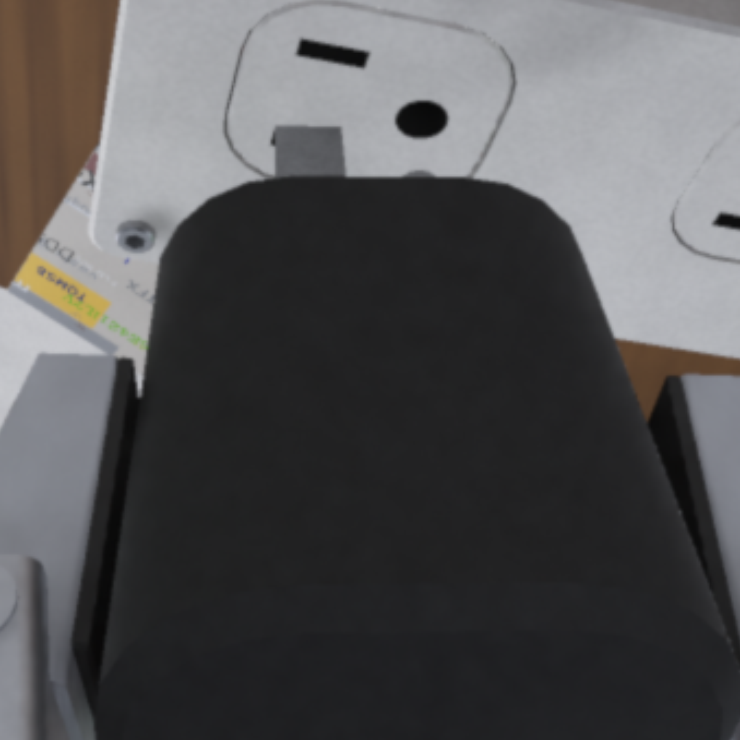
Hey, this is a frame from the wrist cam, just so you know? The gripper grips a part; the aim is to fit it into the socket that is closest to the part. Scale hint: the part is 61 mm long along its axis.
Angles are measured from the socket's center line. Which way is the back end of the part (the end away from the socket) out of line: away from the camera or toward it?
Toward it
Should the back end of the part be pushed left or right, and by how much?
Left, 3.4°
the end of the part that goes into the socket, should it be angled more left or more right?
right
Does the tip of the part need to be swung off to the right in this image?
Yes.
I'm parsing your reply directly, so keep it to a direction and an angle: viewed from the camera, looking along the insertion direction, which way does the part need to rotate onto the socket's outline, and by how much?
clockwise 11.5°
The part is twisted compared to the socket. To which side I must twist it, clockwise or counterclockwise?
Clockwise
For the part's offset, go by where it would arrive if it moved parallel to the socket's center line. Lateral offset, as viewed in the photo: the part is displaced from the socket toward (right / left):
Left
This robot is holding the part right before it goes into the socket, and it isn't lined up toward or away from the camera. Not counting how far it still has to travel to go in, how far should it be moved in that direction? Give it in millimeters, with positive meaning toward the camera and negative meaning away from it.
+2.1 mm
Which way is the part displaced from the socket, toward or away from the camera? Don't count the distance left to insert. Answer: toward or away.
away
